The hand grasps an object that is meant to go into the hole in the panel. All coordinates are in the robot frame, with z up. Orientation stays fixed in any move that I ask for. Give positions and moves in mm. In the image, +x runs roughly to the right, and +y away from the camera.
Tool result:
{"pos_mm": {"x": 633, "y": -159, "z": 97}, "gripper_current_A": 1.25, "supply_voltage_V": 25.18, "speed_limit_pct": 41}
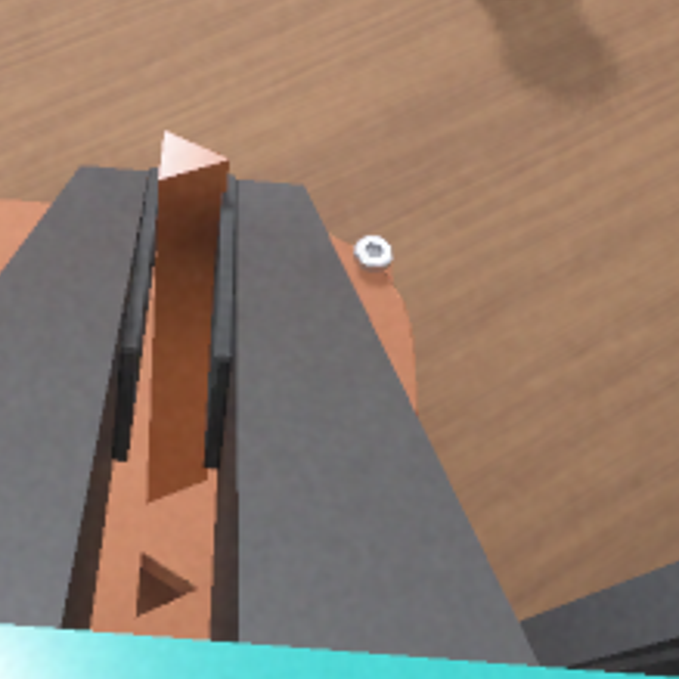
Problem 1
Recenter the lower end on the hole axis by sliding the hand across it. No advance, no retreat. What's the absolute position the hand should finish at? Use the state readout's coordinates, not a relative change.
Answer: {"x": 633, "y": -160, "z": 97}

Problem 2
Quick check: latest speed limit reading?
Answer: 41%
